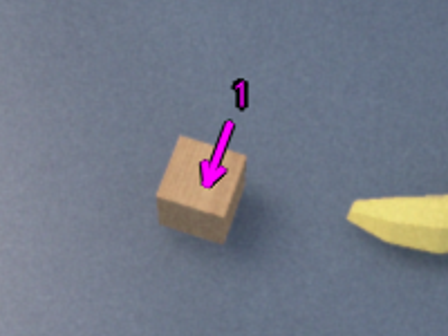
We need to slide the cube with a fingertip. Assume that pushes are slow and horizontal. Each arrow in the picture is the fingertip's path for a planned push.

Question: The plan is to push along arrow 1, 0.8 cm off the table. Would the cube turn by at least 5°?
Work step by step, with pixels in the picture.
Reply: The push goes from (229, 124) to (207, 183).
In the picture, it goes mostly down.
The center of mass is at (202, 190). Projected to the push's height, it's at (202, 196).
The push's line passes through the center of mass.
Pushing down, through the center of mass, slides it with almost no turn.
Answer: No
